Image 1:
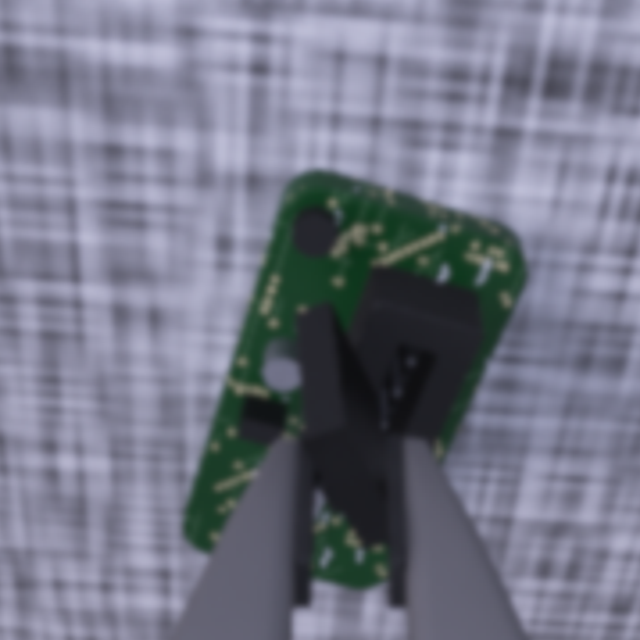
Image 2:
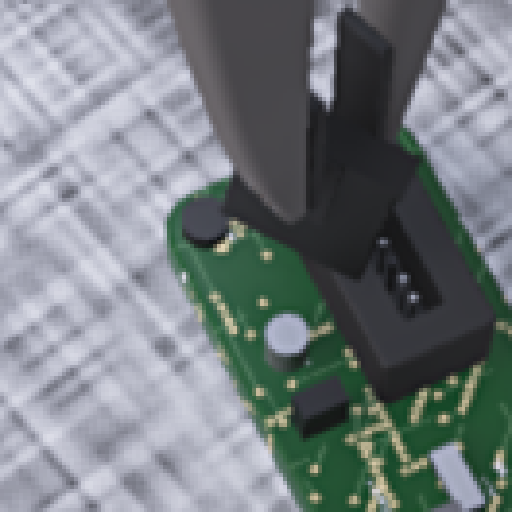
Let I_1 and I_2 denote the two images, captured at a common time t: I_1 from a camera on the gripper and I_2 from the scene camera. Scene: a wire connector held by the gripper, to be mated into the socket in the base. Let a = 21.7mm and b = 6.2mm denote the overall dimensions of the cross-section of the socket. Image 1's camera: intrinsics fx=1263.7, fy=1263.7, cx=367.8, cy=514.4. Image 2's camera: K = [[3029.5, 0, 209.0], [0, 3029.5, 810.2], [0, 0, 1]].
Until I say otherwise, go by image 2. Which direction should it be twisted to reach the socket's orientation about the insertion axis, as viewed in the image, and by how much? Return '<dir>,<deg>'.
clockwise,39
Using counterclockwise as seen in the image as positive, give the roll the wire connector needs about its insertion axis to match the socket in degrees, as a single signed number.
-39
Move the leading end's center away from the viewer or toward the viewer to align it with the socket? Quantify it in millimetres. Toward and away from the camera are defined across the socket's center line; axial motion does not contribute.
0.0 mm
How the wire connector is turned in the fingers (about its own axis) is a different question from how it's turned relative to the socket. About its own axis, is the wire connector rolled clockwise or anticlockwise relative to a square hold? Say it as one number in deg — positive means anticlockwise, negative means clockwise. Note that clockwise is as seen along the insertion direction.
21
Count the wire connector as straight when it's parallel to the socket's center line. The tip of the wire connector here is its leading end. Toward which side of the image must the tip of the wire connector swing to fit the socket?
Right
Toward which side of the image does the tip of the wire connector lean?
Left
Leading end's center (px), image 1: (339, 359)
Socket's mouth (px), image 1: (394, 407)
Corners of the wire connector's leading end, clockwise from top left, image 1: (293, 311), (329, 298), (381, 403), (347, 415)
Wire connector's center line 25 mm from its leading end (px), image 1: (353, 481)
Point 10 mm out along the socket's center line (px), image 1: (395, 447)
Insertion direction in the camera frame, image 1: [-0.01, -0.64, 0.77]
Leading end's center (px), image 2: (296, 232)
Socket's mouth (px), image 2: (388, 246)
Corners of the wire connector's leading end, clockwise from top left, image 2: (234, 181), (375, 251), (358, 284), (217, 213)
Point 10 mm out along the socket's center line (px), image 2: (393, 210)
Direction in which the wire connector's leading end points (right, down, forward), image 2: [-0.14, 0.26, 0.95]
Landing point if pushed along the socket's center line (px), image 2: (296, 238)
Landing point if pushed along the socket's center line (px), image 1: (339, 353)
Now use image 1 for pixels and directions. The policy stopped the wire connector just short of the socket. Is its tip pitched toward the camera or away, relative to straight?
Its tip is pitched toward the camera.
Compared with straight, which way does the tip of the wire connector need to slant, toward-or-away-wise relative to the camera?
Away from the camera
